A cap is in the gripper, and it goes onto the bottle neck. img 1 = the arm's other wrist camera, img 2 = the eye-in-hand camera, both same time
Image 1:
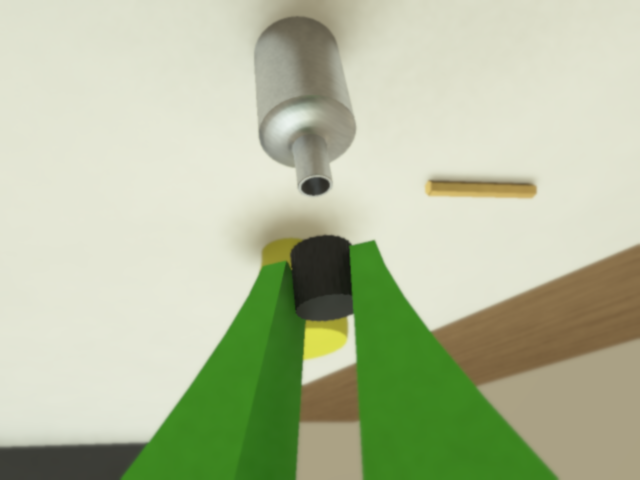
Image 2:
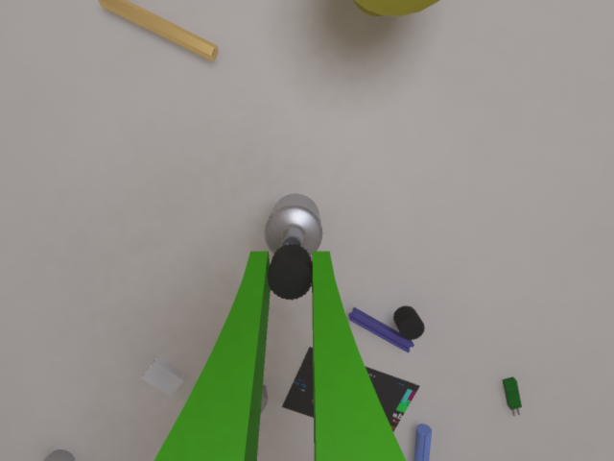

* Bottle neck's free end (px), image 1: [315, 186]
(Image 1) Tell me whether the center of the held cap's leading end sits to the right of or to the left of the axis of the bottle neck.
Left
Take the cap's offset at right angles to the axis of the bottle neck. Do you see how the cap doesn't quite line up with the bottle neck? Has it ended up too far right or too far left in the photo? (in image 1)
It's ended up too far left.
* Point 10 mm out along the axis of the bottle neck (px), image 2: [290, 253]
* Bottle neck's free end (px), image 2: [291, 246]
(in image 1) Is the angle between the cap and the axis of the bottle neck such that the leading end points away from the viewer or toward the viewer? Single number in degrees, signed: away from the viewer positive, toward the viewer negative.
0
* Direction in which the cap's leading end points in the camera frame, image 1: [-0.12, -0.84, 0.52]
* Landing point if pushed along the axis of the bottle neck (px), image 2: [293, 246]
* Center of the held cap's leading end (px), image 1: [321, 251]
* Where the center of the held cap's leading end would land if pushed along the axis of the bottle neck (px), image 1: [312, 186]
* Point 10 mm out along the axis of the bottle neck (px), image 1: [319, 215]
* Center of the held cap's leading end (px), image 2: [291, 263]
